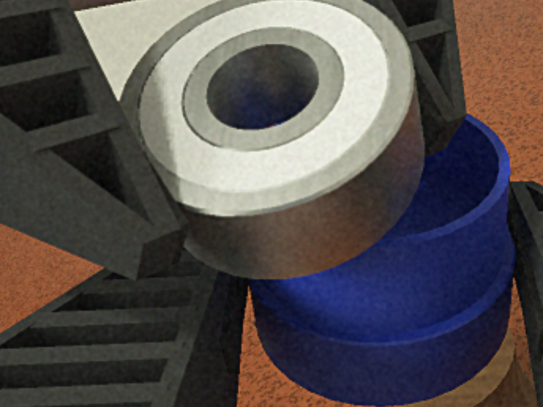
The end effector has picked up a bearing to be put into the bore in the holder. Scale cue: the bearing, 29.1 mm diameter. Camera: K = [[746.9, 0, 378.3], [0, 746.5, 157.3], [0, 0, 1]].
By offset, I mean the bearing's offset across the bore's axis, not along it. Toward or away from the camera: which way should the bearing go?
Away from the camera
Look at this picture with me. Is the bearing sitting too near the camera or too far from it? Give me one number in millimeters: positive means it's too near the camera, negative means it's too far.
+7 mm
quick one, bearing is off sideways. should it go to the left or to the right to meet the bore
to the right
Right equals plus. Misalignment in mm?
-10 mm
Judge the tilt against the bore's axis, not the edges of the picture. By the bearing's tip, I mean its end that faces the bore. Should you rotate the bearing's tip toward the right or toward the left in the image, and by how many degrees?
Toward the left, 8°
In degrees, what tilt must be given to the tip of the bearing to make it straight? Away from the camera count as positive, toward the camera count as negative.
-19°
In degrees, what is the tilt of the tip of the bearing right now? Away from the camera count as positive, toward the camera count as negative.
+19°
